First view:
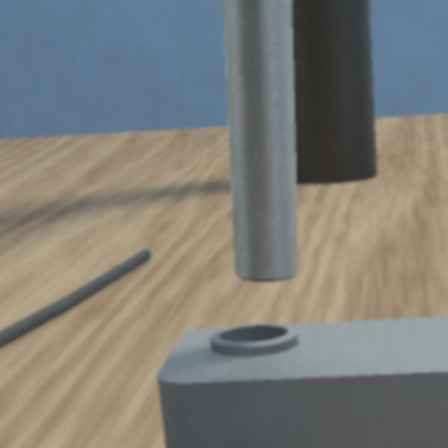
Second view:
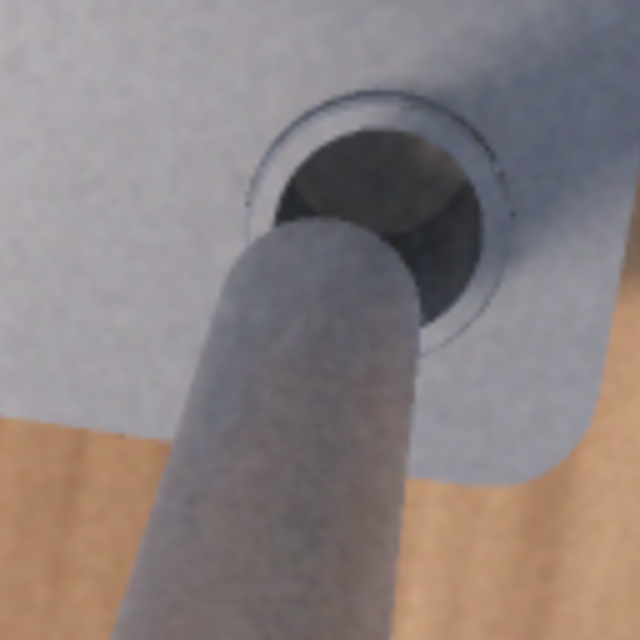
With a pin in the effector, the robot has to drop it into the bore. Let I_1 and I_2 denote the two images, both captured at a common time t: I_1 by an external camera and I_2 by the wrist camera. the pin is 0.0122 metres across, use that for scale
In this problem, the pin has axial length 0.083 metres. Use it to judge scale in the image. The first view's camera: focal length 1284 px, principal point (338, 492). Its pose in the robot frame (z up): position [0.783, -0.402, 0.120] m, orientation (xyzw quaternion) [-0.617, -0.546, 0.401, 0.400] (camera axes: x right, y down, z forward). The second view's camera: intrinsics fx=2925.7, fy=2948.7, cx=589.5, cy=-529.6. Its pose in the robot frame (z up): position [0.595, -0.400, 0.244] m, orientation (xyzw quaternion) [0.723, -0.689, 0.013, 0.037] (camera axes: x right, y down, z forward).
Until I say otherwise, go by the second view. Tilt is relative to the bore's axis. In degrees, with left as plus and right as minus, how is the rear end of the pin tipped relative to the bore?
+3°
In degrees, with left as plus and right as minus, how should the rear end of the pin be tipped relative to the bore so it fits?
-3°
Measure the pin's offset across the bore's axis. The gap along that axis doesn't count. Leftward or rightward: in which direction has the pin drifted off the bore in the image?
Leftward
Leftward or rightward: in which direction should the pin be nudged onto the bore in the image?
Rightward
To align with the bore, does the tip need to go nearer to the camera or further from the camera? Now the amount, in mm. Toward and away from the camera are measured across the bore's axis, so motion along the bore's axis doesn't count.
Nearer, 1.9 mm
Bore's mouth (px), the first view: (253, 333)
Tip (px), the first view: (266, 276)
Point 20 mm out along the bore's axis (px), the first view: (245, 228)
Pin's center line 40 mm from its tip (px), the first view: (259, 54)
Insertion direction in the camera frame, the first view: [0.06, 0.93, 0.36]
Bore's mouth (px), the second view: (378, 233)
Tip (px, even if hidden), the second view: (319, 315)
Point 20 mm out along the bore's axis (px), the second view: (377, 338)
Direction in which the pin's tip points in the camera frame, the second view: [-0.03, -0.04, 1.00]
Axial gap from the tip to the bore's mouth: 10.3 mm
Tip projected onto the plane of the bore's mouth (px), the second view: (323, 263)
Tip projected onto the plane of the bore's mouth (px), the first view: (271, 329)
